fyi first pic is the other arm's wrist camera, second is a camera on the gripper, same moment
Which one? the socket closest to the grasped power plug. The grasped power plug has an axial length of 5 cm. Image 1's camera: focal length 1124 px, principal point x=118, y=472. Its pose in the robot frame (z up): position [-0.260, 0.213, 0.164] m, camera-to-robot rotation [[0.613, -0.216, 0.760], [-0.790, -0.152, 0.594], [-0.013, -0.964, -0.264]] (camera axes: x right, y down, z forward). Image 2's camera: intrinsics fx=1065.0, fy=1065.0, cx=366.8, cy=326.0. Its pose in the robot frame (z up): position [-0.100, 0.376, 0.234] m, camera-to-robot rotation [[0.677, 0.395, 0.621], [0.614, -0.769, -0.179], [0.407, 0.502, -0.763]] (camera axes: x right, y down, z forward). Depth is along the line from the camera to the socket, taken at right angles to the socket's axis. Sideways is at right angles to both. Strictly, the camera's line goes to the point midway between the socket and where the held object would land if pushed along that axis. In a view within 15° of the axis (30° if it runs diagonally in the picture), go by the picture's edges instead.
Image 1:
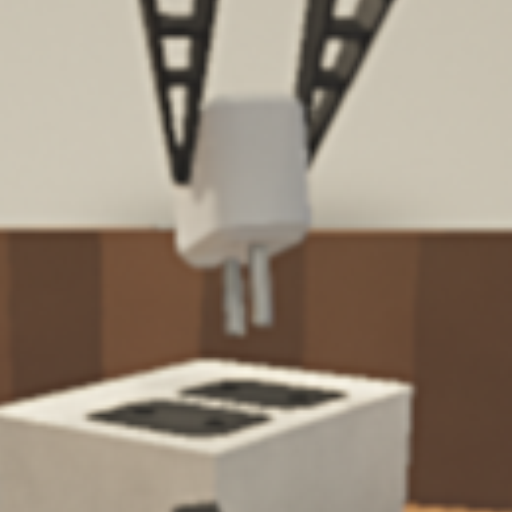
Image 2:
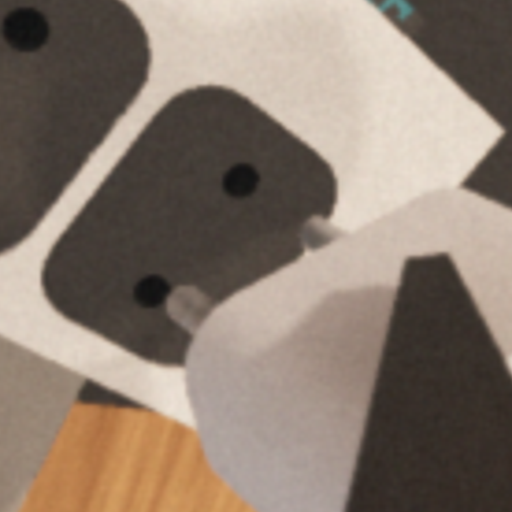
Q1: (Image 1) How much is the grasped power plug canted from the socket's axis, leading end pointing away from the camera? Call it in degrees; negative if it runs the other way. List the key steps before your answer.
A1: If it were straight, the grasped power plug would be seen about 82° from end-on
It's seen about 95° from end-on
Its rear end leans 95 - 82 = 13° farther from the camera, so its leading end points closer to the camera
So: -13
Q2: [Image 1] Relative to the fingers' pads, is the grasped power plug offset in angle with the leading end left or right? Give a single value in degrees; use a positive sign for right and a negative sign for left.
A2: +1
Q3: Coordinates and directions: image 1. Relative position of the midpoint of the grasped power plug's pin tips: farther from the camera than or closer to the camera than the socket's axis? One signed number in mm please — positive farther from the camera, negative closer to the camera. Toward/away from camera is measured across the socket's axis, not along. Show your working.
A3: Image 1: leading end at x=249, y=329, socket at x=262, y=393
Image 2: leading end at x=248, y=265, socket at x=195, y=237
Let g be the gap along the axis, d the offset away from image 1's camera, and s the offset to the right in image 1
s ≈ -3.4 mm
In image 1 it looks 14.8 mm out along the axis: 0.98 g + 0.2 d = 14.8
In image 2 it looks 3.5 mm across the axis (right is positive): 0.82 d - 0.57 s = 3.5
Solving: g = 14.7 mm, d = 1.9 mm
So: +1.9
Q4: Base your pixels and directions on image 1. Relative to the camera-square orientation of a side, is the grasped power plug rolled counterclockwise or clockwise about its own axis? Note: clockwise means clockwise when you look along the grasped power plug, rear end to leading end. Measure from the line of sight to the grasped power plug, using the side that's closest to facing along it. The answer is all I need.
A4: Counterclockwise
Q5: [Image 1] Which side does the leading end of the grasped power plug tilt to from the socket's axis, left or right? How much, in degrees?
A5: 5° right
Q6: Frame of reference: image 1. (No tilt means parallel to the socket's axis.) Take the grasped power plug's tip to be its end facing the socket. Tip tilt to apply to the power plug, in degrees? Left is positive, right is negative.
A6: +5°
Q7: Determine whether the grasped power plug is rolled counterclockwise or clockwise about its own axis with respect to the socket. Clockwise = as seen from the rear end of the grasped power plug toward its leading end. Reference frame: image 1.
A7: Clockwise
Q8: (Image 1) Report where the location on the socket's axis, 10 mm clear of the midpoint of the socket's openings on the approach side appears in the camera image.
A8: x=263, y=351
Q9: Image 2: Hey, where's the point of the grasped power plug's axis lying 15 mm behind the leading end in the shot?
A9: x=321, y=313
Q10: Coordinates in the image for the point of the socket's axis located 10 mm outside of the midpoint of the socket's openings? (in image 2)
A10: x=218, y=272
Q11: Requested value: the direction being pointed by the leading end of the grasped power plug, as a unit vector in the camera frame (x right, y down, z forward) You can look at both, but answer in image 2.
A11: [-0.61, -0.39, 0.69]
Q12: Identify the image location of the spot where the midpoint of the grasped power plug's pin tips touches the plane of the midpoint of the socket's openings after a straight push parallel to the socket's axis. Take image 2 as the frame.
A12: x=212, y=213
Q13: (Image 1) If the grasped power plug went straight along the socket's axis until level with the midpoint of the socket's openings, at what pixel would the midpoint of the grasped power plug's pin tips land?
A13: x=248, y=391
